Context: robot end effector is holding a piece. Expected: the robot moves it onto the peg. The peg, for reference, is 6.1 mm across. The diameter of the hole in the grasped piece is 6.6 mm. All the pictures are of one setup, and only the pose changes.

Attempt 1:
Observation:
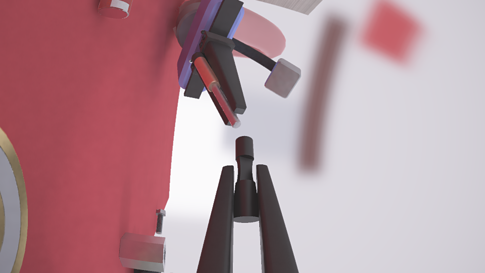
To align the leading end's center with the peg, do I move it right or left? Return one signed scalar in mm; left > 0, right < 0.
-0.9
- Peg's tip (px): [237, 125]
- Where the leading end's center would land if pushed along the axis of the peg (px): [236, 126]

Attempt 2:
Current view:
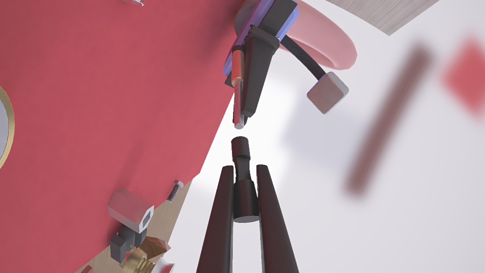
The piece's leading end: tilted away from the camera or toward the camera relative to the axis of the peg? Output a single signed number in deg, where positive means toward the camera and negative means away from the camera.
0
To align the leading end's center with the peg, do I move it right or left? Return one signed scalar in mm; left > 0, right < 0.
+0.2
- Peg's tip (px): [239, 127]
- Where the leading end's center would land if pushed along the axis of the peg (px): [239, 128]

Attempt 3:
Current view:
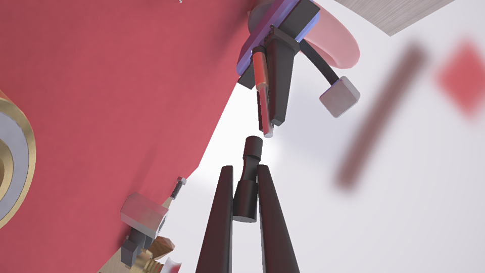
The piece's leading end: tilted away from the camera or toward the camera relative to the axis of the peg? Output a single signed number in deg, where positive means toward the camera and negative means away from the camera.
-2
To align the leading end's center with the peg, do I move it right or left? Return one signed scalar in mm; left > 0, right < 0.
-8.6
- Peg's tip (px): [268, 136]
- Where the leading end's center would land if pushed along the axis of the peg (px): [254, 135]

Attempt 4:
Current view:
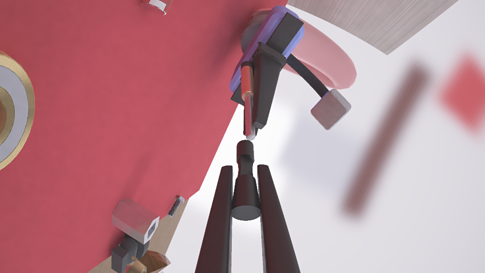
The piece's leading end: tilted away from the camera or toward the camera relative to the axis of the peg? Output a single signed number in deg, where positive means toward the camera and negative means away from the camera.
-10
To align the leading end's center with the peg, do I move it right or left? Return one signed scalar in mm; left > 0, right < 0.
-3.6
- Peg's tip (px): [250, 138]
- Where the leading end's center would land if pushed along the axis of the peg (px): [244, 138]

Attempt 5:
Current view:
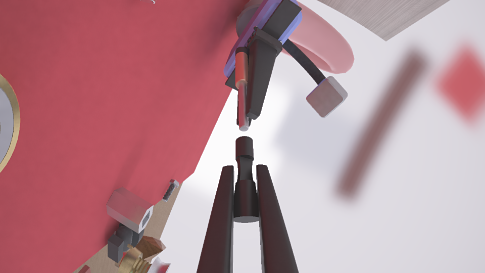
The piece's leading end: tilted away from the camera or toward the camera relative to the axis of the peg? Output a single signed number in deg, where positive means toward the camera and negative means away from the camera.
0
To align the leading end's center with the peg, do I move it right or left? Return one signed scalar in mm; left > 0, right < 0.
0.0
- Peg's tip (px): [243, 129]
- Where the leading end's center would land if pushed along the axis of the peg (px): [243, 129]

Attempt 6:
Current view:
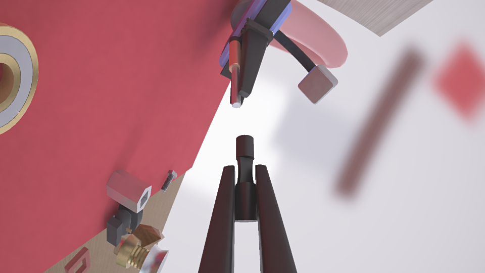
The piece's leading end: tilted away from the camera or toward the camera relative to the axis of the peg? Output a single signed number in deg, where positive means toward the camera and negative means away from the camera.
+8
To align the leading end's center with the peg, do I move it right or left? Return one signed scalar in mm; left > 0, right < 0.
+4.6
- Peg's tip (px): [236, 105]
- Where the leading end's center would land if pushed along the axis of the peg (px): [243, 104]
